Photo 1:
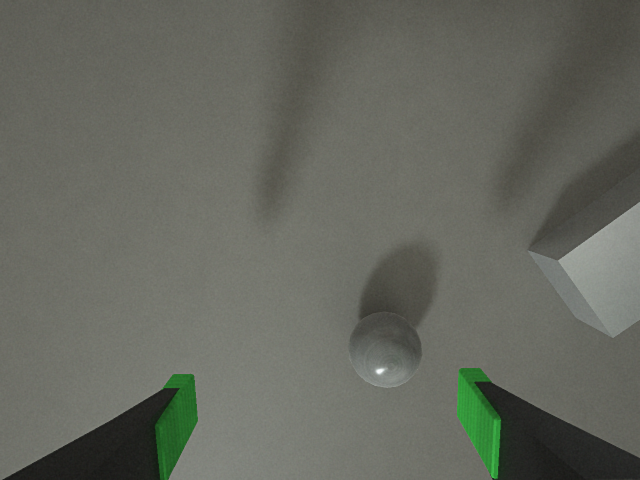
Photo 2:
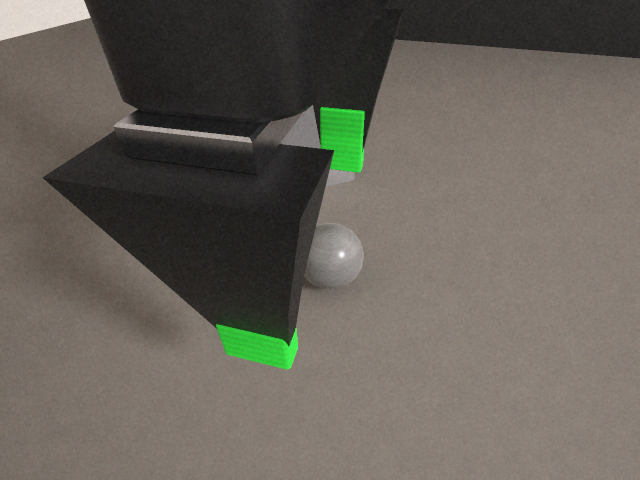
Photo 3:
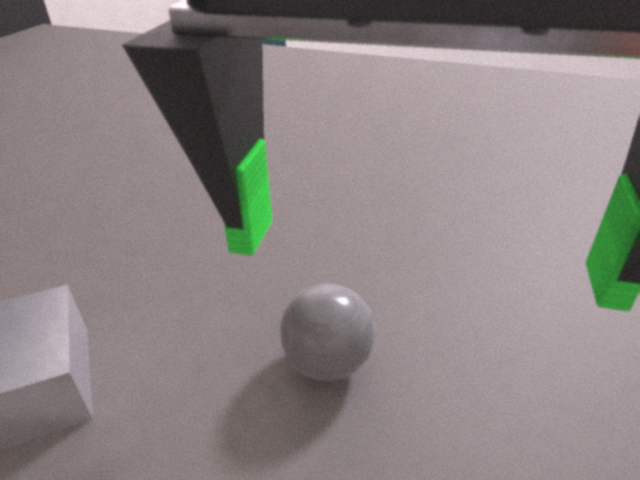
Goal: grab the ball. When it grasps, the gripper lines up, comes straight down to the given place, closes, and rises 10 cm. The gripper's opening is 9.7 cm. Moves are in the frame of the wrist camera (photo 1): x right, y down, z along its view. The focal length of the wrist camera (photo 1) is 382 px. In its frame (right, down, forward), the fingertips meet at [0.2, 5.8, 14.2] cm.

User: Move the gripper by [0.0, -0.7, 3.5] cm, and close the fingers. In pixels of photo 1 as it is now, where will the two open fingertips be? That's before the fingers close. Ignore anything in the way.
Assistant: [220, 352] and [429, 348]

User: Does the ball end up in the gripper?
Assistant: Yes

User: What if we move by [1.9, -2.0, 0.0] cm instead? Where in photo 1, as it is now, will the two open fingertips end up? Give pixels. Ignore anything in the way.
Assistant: [246, 344] and [507, 339]

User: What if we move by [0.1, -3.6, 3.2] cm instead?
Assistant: [220, 289] and [432, 284]
